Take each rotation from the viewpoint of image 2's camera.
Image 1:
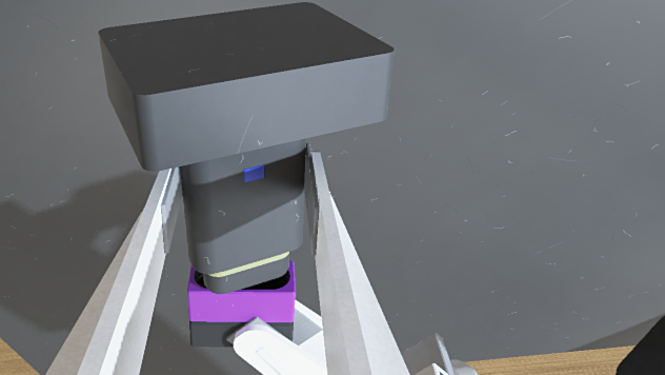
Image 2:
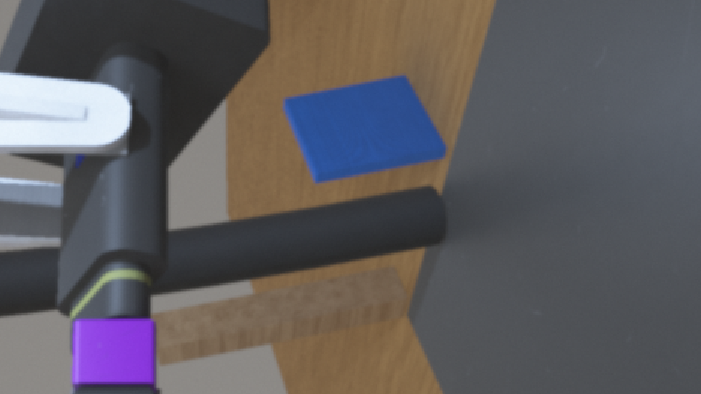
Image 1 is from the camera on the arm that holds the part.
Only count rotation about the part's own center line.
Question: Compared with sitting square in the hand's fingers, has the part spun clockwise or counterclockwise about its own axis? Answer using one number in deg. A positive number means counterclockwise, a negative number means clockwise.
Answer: -24
